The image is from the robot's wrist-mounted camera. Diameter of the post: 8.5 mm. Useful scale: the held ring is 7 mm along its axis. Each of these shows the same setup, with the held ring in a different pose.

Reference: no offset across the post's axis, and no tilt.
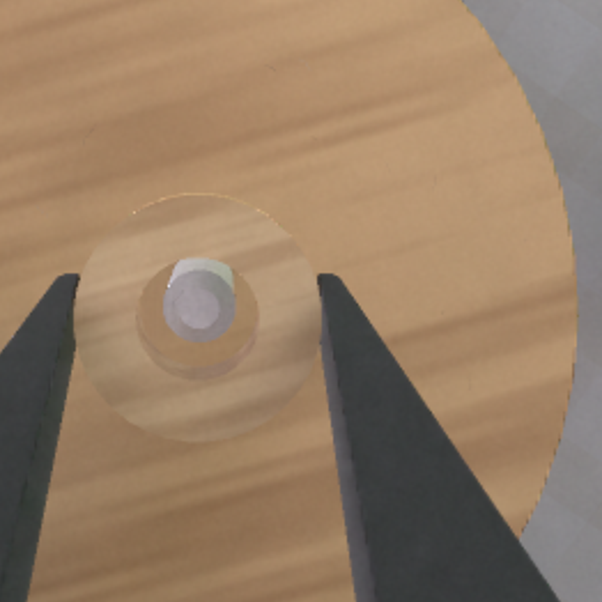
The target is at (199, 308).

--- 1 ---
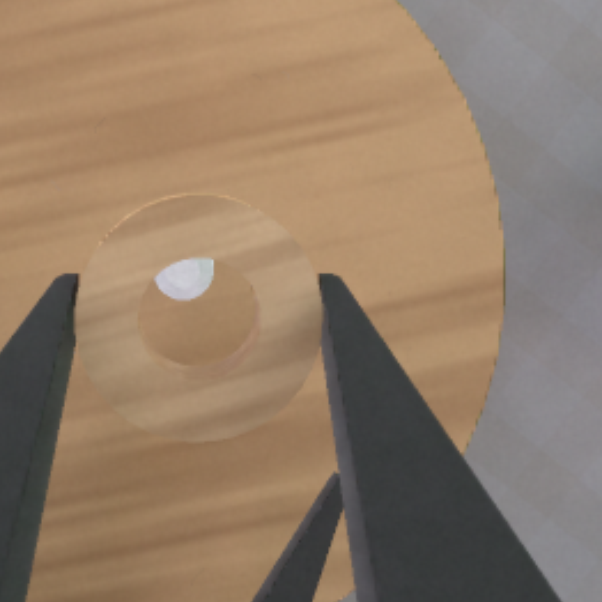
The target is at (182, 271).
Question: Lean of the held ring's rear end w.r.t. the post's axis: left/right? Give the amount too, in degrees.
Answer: Right, 3°
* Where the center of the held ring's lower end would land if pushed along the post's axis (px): (201, 280)
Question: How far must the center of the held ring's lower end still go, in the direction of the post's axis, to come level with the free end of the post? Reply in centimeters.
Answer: Hard to tell from nearly end-on: probably 1.80 to 3.40 cm. A side view would settle it.

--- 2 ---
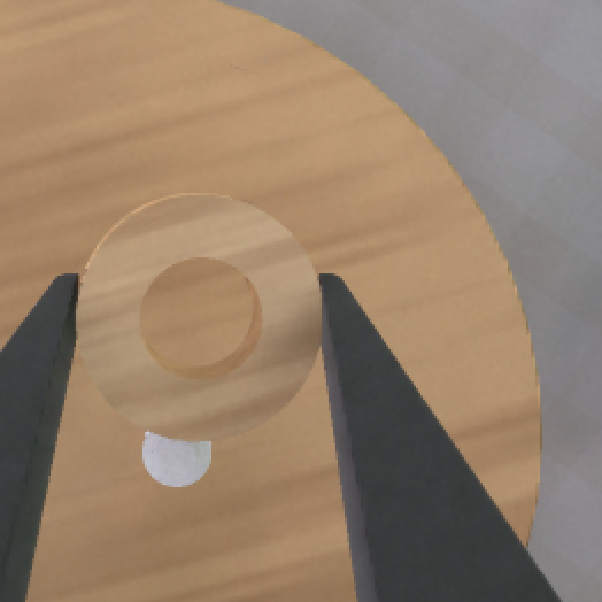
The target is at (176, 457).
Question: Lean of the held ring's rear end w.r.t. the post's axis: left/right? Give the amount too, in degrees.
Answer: Right, 6°
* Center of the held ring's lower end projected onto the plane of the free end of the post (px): (196, 301)
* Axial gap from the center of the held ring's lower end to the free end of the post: 0.63 cm

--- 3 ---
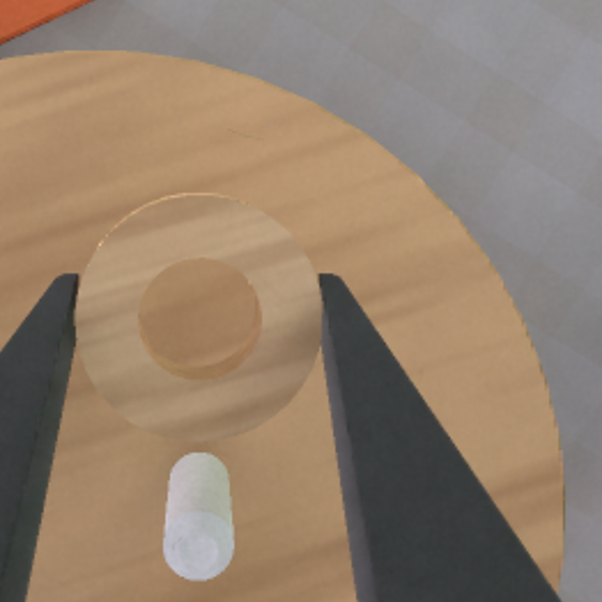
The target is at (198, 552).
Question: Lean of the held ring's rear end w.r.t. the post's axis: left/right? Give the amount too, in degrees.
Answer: Right, 3°
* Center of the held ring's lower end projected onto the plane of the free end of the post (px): (197, 306)
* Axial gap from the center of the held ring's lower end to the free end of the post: 0.21 cm

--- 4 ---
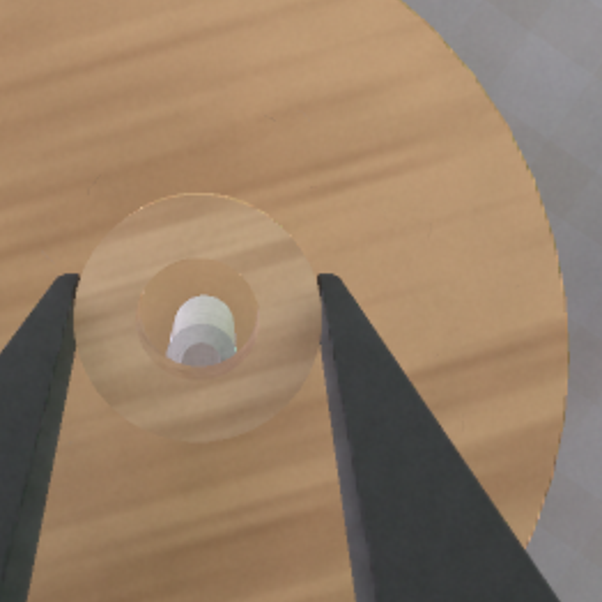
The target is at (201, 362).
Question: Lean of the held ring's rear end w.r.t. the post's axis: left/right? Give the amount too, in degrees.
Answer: 0°
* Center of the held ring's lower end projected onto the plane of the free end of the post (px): (199, 303)
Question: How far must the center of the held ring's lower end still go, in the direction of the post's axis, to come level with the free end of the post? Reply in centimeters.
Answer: Hard to tell from nearly end-on: probably 0.00 to 1.10 cm. A side view would settle it.

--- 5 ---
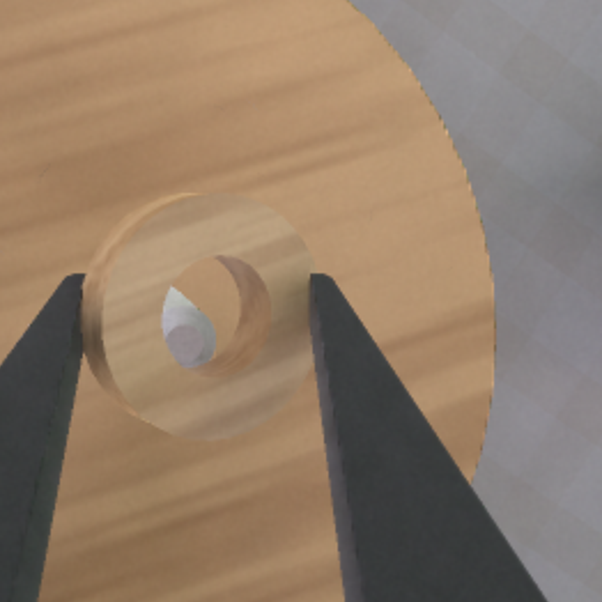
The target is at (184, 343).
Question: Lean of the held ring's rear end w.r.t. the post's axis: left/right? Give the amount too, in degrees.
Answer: Right, 17°
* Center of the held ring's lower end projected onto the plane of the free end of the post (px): (182, 303)
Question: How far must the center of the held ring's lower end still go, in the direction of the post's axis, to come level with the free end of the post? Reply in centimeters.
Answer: Hard to tell from nearly end-on: probably 0.00 to 1.20 cm. A side view would settle it.

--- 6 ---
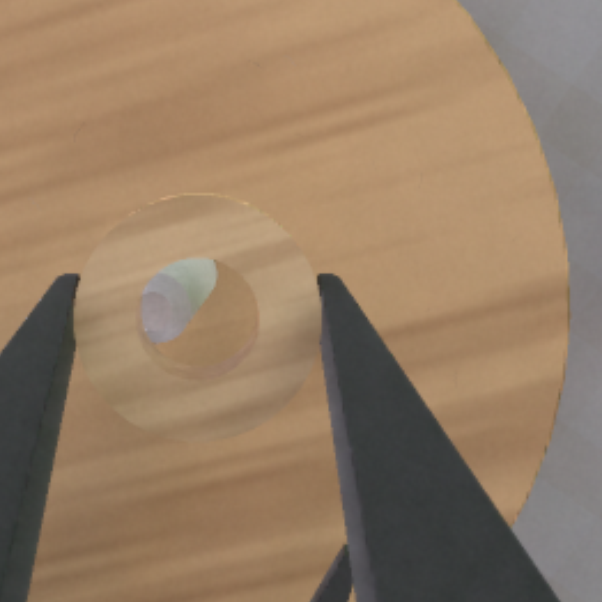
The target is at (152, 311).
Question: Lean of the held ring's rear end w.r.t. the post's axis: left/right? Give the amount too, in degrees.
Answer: Right, 7°
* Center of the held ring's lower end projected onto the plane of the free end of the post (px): (202, 304)
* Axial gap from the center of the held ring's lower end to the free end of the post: 0.26 cm

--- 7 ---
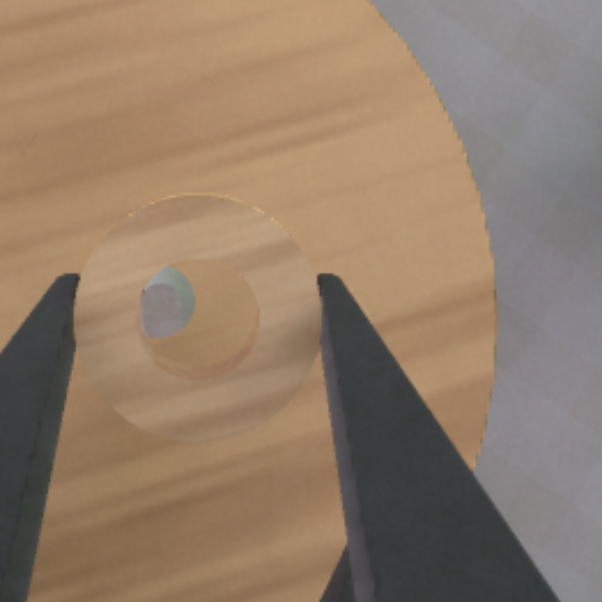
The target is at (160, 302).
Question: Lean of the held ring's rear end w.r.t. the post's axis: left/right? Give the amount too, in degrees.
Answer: Left, 8°
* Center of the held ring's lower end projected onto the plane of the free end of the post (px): (196, 306)
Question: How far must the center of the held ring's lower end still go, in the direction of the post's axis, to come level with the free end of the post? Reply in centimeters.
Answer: Hard to tell from nearly end-on: probably 0.00 to 0.90 cm. A side view would settle it.
